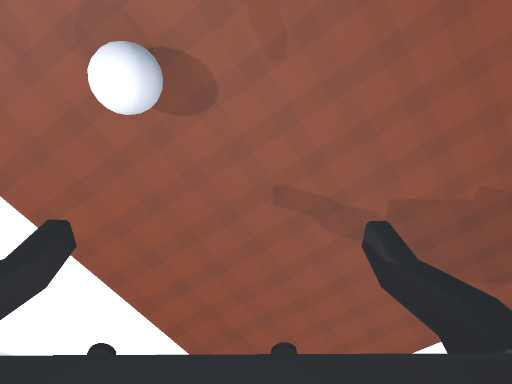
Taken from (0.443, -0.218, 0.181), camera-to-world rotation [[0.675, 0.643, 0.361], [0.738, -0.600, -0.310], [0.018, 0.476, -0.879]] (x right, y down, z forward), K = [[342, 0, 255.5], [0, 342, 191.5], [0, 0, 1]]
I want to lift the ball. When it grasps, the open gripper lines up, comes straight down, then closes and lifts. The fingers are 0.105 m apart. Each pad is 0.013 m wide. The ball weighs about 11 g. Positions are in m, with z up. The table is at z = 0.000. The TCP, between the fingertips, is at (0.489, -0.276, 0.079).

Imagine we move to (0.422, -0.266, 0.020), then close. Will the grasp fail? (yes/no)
yes

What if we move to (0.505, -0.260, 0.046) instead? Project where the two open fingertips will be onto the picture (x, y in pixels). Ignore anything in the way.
(157, 194) and (390, 195)

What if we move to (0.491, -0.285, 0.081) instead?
(62, 255) and (348, 256)

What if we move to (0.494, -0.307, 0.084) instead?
(30, 295) and (307, 295)

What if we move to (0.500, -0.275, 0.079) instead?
(99, 250) and (380, 251)

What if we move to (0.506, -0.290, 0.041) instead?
(122, 226) and (337, 227)

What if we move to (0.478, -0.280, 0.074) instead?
(46, 215) and (334, 216)

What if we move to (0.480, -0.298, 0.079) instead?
(16, 252) and (300, 253)
